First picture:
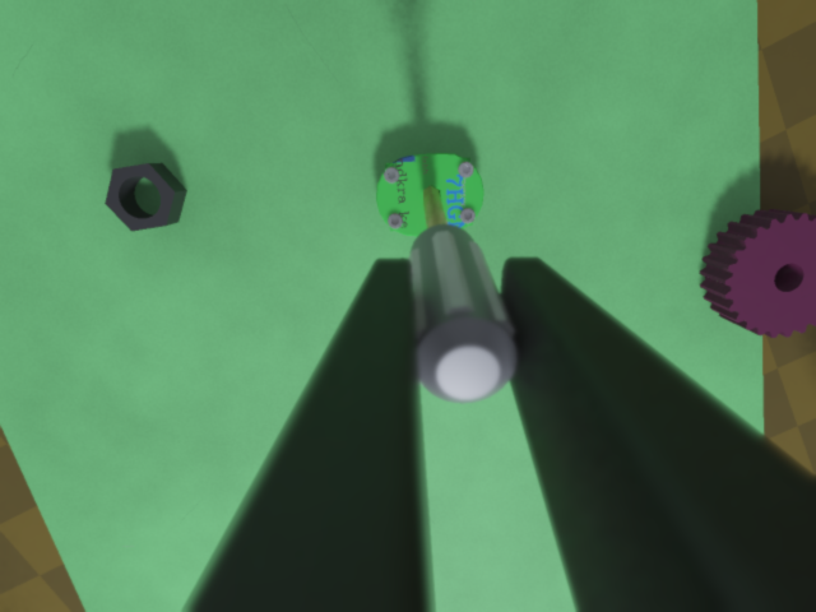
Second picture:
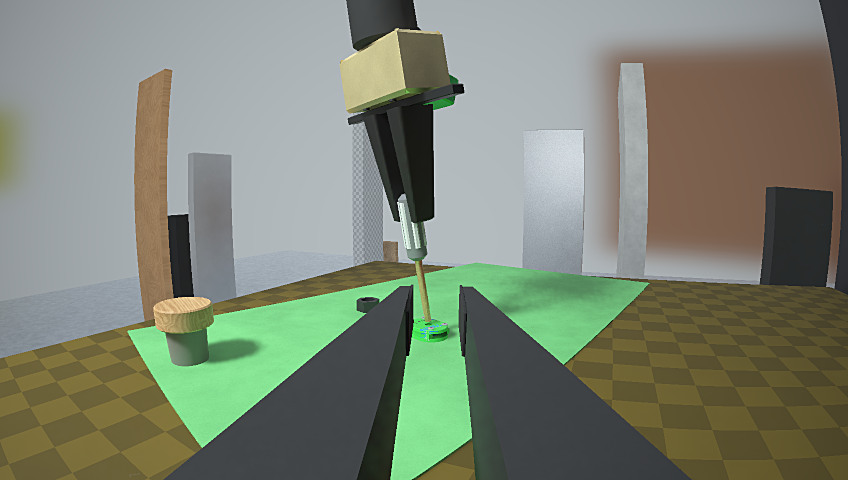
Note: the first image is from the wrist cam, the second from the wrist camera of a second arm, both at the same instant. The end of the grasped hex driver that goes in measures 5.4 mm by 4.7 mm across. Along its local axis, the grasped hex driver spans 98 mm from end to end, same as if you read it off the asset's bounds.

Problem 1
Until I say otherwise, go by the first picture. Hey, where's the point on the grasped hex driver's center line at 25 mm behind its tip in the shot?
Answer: (435, 218)

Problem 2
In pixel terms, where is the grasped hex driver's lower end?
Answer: (430, 194)

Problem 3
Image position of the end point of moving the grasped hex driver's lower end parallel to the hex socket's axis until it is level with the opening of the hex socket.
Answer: (430, 193)

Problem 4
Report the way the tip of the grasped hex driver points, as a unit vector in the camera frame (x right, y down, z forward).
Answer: [-0.02, -0.45, 0.89]

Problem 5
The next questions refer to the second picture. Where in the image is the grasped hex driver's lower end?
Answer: (428, 320)

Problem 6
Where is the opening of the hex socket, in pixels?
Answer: (428, 324)

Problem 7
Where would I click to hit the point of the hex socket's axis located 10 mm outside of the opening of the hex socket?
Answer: (428, 311)

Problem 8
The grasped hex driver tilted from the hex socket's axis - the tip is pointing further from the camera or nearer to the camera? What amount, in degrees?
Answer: 7° further

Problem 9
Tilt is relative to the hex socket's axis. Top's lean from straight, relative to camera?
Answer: 7° toward the camera.

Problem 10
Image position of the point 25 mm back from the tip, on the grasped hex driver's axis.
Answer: (423, 290)

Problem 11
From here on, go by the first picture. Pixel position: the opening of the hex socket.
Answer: (432, 195)

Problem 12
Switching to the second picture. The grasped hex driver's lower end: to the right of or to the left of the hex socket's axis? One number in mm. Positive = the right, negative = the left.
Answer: -0.1

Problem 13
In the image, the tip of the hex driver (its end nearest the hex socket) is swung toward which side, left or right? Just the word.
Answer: right

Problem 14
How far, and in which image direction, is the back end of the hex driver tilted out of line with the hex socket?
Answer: 9° to the left

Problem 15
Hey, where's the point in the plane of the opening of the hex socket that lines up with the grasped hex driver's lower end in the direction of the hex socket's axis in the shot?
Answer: (428, 323)

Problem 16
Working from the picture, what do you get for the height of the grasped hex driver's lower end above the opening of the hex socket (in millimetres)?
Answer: 2.4

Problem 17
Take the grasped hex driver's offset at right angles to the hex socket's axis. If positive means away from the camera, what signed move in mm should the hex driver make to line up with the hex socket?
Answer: -0.9 mm

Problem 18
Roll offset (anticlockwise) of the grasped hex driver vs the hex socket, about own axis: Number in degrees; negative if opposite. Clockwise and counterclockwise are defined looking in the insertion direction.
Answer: -4

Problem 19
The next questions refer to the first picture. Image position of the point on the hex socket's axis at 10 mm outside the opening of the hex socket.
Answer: (434, 197)

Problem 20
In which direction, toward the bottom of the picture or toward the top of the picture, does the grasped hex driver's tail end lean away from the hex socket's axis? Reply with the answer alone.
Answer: Down

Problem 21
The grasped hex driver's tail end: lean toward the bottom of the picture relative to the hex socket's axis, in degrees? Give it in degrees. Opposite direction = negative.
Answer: 11
